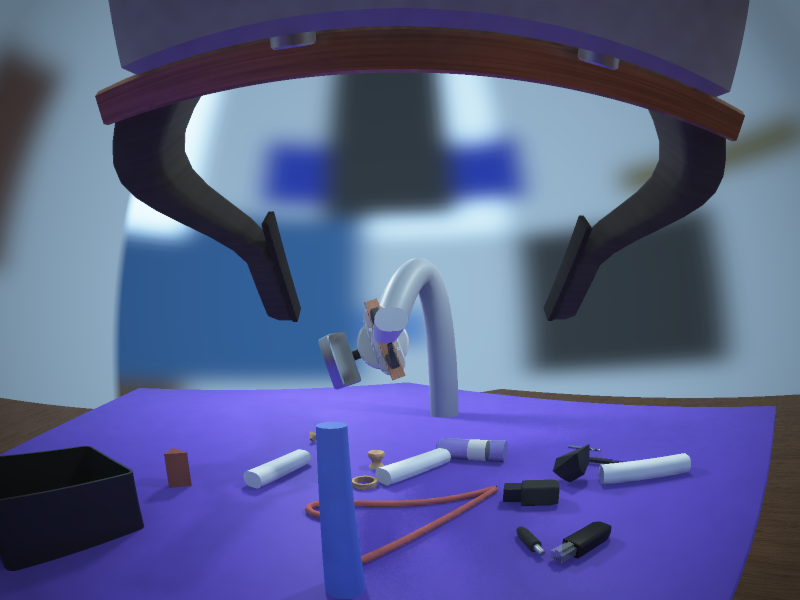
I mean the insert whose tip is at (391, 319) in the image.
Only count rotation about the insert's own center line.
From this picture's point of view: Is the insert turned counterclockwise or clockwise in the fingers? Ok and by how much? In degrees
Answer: Clockwise, 18°

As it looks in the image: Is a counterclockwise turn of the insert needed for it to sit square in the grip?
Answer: Yes

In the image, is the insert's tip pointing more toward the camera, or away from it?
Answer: Toward

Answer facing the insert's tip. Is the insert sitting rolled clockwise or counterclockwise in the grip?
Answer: Clockwise

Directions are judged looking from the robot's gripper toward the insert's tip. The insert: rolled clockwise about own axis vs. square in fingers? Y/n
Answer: No
